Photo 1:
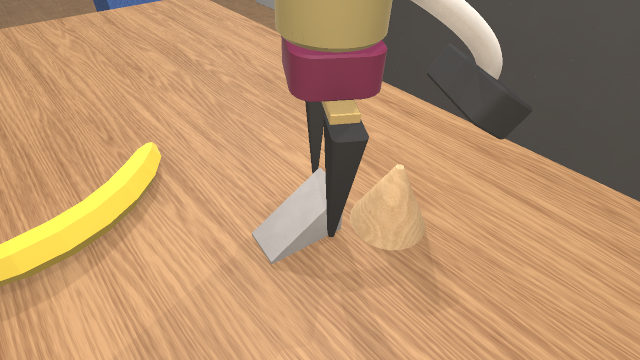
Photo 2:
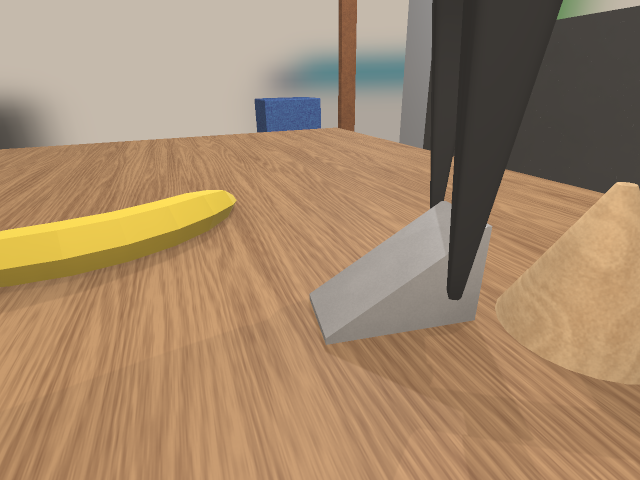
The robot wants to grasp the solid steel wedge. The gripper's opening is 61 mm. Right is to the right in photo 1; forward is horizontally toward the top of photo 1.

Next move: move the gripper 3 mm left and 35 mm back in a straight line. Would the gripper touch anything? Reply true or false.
true
